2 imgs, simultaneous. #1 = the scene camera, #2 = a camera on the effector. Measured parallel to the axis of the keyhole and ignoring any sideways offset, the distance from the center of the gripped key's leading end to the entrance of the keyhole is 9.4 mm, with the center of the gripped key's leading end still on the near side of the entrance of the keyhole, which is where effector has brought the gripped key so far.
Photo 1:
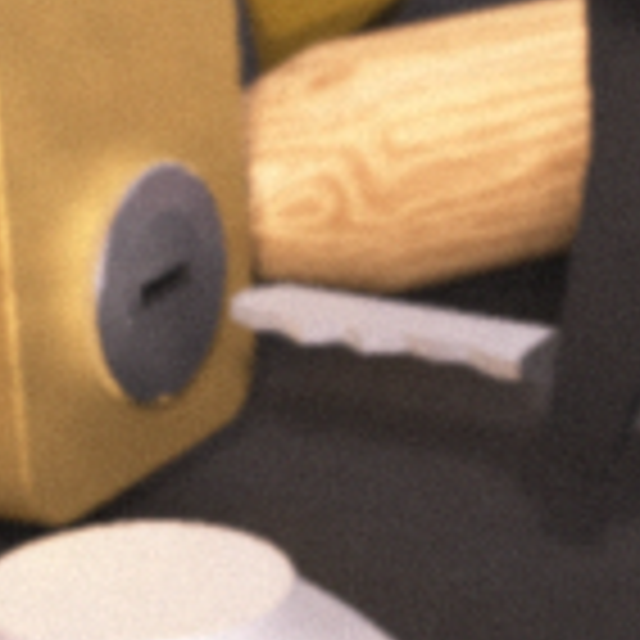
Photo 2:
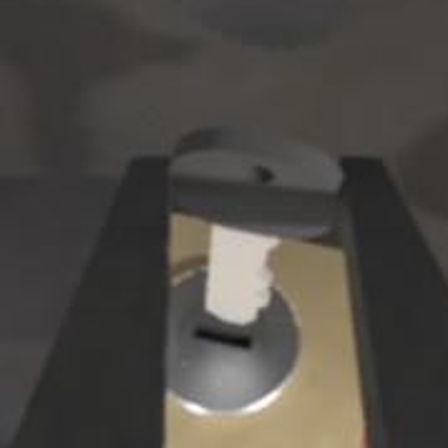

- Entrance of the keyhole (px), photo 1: [165, 283]
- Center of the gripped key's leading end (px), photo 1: [238, 304]
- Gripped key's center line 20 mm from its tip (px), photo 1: [419, 335]
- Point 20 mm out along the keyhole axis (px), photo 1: [342, 305]
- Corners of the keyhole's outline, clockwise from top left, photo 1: [139, 285], [188, 259], [190, 281], [141, 308]
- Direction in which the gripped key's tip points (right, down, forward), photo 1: [-0.83, -0.19, 0.52]
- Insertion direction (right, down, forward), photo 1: [-0.85, -0.15, 0.51]
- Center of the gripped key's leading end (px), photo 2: [235, 316]
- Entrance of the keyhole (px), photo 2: [222, 337]
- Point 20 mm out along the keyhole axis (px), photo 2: [224, 292]
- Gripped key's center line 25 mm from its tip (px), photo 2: [245, 247]
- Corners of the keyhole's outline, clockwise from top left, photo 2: [195, 323], [253, 337], [250, 351], [192, 337]
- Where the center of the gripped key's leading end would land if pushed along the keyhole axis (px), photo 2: [234, 336]
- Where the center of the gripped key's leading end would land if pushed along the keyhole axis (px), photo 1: [156, 293]

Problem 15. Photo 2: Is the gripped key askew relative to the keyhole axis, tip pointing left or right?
Left

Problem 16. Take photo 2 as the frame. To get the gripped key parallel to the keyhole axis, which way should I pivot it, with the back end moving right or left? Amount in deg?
2° left

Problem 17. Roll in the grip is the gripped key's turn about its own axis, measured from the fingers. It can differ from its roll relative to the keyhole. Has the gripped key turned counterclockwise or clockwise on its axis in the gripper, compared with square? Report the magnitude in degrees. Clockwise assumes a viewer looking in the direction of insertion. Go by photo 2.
12° clockwise

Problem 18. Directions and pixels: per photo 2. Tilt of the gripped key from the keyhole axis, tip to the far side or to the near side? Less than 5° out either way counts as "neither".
neither

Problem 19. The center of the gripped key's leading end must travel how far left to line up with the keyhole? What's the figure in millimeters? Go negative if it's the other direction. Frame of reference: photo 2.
1.7

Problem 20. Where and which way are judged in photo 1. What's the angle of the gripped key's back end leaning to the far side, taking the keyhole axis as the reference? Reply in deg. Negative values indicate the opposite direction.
-1

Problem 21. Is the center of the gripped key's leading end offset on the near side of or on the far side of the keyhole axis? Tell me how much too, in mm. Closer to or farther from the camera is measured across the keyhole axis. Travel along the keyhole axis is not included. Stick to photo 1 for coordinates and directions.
1.3 mm to the near side

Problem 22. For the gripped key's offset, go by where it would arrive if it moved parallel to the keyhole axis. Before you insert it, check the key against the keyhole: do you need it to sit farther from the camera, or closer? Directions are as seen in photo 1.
Farther
